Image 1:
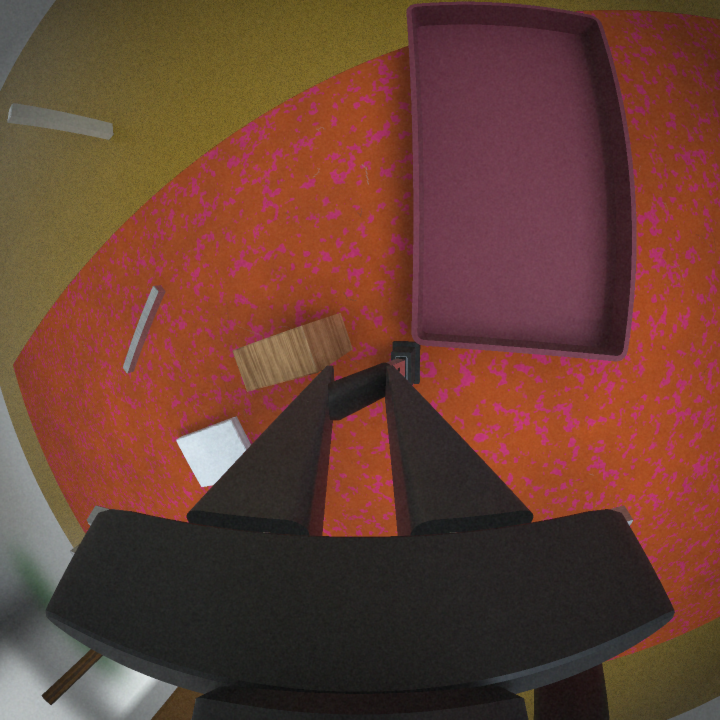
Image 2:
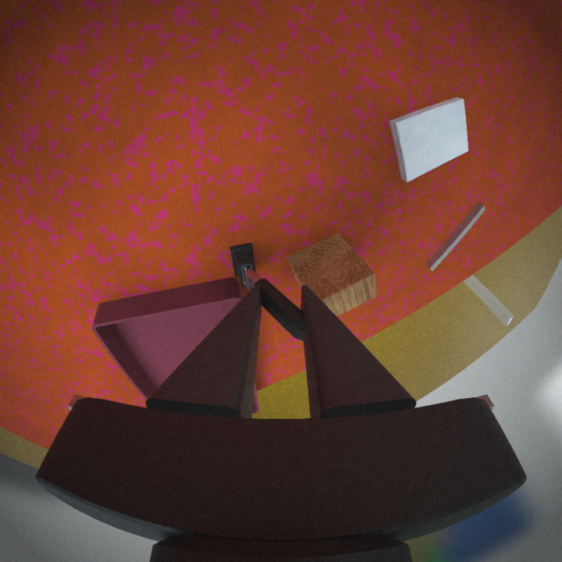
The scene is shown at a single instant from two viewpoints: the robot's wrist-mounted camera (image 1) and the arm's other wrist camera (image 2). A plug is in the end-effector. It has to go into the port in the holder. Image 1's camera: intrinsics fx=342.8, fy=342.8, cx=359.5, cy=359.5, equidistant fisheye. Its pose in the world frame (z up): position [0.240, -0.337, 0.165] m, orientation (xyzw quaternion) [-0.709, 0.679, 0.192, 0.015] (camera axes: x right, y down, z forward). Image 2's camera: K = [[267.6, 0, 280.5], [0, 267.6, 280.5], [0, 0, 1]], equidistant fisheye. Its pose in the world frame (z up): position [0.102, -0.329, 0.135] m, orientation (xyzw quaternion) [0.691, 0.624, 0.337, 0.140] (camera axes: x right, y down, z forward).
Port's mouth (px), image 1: (401, 370)
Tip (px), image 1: (400, 371)
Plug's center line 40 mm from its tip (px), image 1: (343, 397)
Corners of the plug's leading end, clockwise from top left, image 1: (396, 358), (405, 359), (404, 385), (396, 383)
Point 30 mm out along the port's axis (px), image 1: (386, 391)
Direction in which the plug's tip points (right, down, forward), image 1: [0.60, -0.20, 0.77]
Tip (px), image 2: (248, 277)
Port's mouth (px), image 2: (247, 274)
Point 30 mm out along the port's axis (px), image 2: (260, 311)
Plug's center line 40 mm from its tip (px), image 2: (293, 320)
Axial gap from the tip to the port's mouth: 2.7 mm
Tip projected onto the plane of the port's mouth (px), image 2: (247, 274)
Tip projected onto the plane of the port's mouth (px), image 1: (401, 370)

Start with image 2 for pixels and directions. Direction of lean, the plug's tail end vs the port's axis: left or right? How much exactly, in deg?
Right, 20 deg

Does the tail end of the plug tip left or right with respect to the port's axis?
Right
